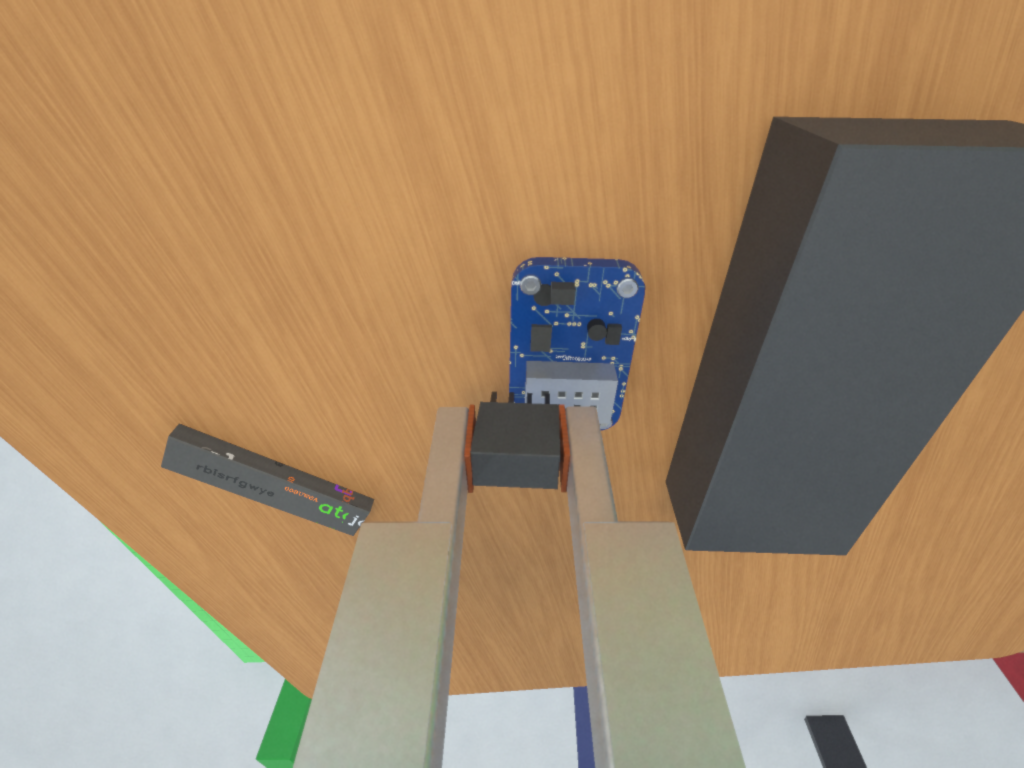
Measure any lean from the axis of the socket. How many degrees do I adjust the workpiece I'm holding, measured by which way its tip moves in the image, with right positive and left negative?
-2°
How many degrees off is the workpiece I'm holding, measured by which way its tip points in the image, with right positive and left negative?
2°
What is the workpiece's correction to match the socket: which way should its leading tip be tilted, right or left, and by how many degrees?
Left, 2 degrees
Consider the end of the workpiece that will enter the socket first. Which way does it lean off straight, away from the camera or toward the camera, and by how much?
Away from the camera, 4°
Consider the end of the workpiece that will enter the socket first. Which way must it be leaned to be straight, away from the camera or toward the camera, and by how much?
Toward the camera, 4°
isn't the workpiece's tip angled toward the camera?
no
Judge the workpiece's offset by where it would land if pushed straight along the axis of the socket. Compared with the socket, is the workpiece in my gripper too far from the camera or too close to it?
It's too close to the camera.
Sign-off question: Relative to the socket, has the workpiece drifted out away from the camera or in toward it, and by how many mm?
In toward the camera, 6.2 mm
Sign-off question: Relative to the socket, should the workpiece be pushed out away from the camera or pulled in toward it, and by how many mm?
Out away from the camera, 6.2 mm
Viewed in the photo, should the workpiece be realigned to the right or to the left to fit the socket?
Right
